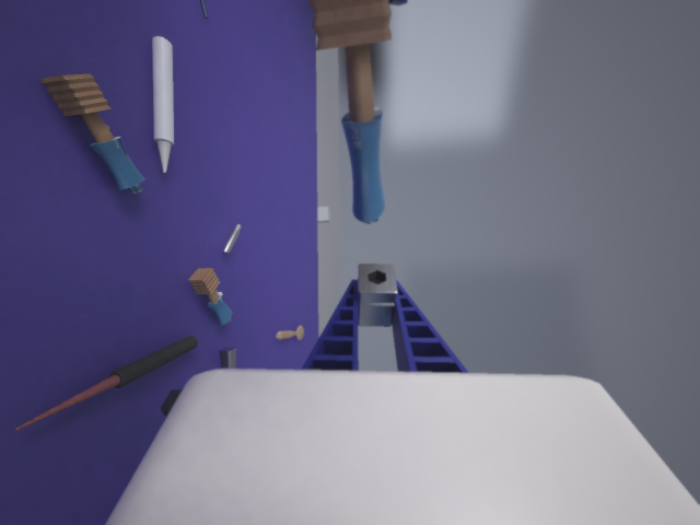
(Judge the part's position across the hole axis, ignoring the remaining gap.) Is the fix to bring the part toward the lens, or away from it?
Toward the lens, 2.7 mm.
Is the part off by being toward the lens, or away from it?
Away from the lens, 2.7 mm.
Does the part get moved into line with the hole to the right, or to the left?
right
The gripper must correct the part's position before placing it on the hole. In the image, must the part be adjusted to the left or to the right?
To the right
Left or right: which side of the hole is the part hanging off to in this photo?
left
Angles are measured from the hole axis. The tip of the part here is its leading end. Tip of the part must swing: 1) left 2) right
1
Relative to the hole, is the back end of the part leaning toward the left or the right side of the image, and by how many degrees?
Toward the left side, 6 degrees
